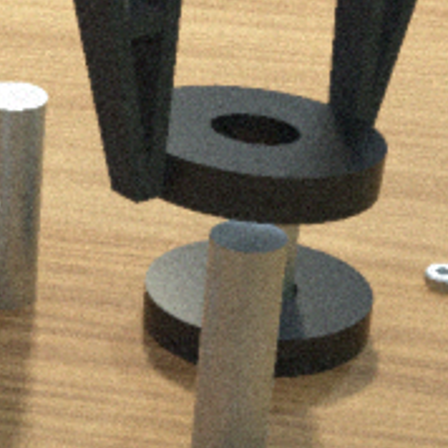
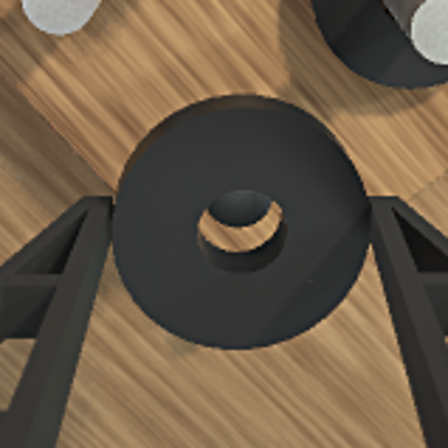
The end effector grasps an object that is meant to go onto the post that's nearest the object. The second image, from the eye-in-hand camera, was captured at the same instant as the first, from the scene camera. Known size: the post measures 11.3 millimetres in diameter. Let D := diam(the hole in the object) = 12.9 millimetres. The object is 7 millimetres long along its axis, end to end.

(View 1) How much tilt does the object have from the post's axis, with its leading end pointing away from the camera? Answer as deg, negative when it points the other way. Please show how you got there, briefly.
Leading end at x=248, y=175
10 mm back along its center line: x=258, y=109
If it were straight, that would be at x=254, y=110
The difference has a component of 1.8 px farther from the camera
At about 2.7 px/mm, that's 1.8 / 2.7 = 0.7 mm
Its rear end leans asin(0.7 / 10) = 4° that way, so its leading end points closer to the camera
Answer: -4
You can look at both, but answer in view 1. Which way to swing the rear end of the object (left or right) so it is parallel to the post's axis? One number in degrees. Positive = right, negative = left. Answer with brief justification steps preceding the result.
Leading end at x=248, y=175
10 mm back along its center line: x=258, y=109
If it were straight, that would be at x=254, y=110
The difference has a component of 3.6 px right
At about 7.15 px/mm, that's 3.6 / 7.15 = 0.5 mm
Its rear end leans asin(0.5 / 10) = 3° that way, so its leading end points left
Answer: -3
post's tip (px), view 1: x=248, y=236
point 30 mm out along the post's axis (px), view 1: x=267, y=39
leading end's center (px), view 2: x=238, y=211
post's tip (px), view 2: x=238, y=195
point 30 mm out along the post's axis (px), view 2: x=237, y=290
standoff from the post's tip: 9.0 mm
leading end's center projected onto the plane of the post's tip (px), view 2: x=238, y=188
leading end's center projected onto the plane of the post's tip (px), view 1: x=243, y=232
